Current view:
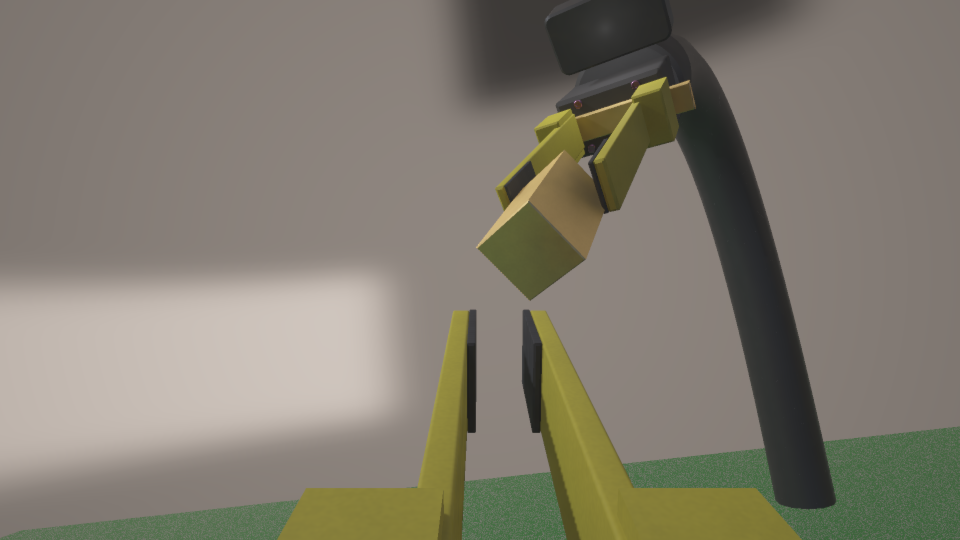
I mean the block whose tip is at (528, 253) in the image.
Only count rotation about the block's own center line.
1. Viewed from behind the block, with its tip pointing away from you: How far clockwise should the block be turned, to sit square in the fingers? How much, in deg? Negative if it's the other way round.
-26
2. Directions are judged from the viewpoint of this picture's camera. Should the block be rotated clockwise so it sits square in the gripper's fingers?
yes
